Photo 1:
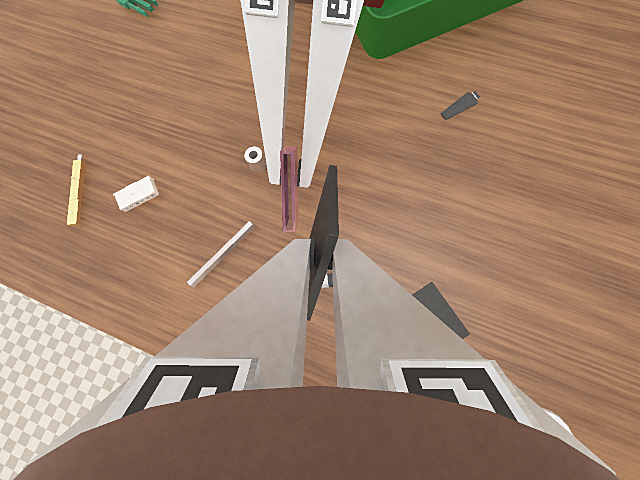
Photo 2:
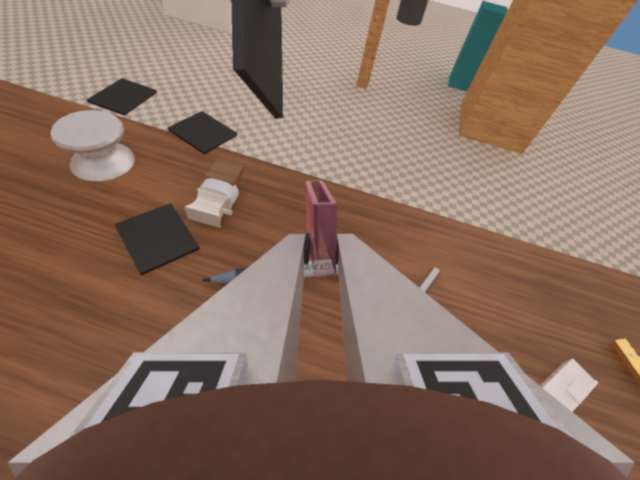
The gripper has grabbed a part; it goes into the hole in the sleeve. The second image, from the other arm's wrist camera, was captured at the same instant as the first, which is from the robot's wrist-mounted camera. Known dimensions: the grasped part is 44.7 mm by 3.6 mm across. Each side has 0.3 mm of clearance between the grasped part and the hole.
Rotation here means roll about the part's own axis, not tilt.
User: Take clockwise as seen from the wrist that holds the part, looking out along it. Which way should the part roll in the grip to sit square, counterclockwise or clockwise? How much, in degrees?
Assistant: 13.0° counterclockwise

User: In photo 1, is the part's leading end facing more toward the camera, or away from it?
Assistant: Away

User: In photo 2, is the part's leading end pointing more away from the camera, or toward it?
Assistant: Toward
